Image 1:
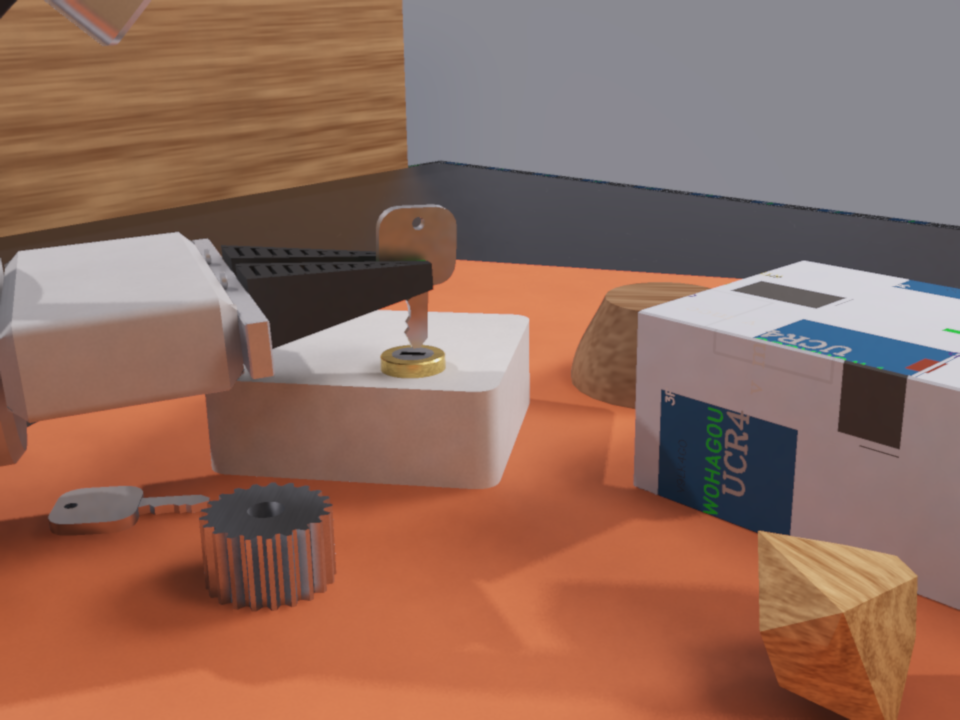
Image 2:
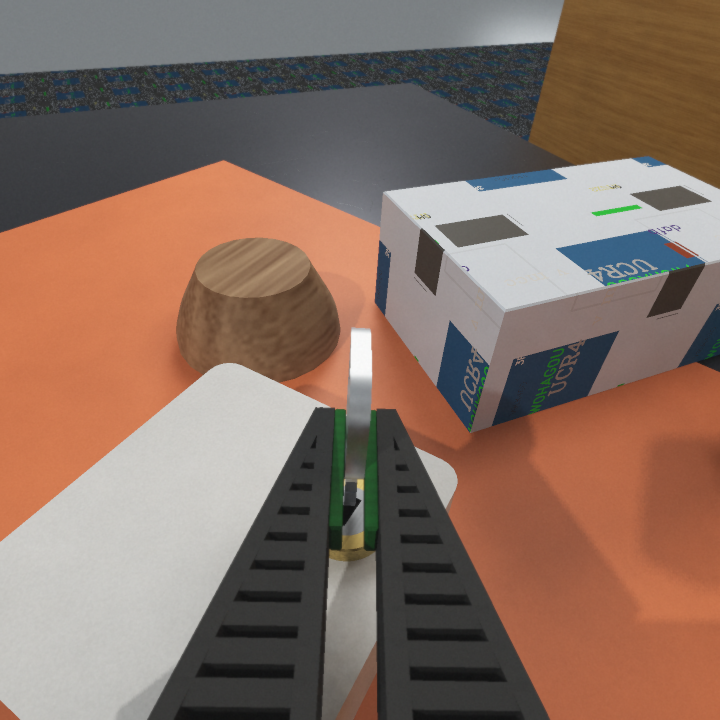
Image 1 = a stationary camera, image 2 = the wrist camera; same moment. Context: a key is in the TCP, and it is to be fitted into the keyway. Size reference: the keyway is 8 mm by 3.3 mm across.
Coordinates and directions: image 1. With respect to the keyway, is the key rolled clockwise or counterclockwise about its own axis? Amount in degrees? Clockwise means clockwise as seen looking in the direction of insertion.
counterclockwise, 30°

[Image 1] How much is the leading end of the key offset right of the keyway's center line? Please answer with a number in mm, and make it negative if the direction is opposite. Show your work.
Bottom at [415, 346], keyway at [412, 353]
Gap along the axis ≈ 2.3 mm
Pushed straight in, it lands at [415, 353]
Its miss has a component of 2.7 px right
Scale that way ≈ 3.17 px/mm
Offset = 2.7 / 3.17 = 0.9 mm
=> 0.9

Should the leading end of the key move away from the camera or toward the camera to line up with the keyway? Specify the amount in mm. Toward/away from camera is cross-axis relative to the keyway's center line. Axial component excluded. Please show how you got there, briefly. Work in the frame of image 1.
Image 1: bottom at [415, 346], keyway at [412, 353]
Image 2: bottom at [349, 501], keyway at [347, 509]
Let g be the gap along the axis, d the offset away from image 1's camera, and s the offset to the right in image 1
s ≈ 0.9 mm
In image 1 it looks 2.1 mm out along the axis: 0.95 g + 0.31 d = 2.1
In image 2 it looks 0.4 mm across the axis (right is positive): -0.97 d + 0.26 s = 0.4
Solving: g = 2.3 mm, d = -0.2 mm
=> away, 0.2 mm

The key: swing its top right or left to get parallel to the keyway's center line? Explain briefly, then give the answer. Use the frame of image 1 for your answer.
Bottom at [415, 346]
30 mm back along its center line: [416, 253]
If it were straight, that would be at [412, 253]
The difference has a component of 4.2 px right
At about 3.26 px/mm, that's 4.2 / 3.26 = 1.3 mm
Its top leans asin(1.3 / 30) = 2° that way, so its bottom points left
=> left
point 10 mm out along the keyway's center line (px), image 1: [411, 323]
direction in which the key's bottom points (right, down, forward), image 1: [-0.03, 0.95, 0.31]
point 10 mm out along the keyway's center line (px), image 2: [348, 485]
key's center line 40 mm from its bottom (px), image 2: [359, 373]
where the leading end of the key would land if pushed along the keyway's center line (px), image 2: [349, 507]

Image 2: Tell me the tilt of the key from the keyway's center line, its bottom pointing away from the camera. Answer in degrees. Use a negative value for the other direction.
-2
